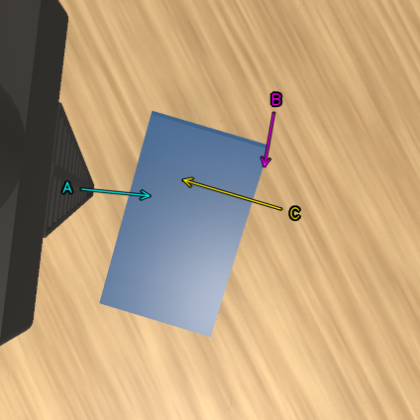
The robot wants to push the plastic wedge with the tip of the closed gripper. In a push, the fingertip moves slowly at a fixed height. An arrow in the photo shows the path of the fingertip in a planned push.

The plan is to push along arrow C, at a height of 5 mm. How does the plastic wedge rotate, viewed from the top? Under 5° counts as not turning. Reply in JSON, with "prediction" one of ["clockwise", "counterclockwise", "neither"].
{"prediction": "counterclockwise"}
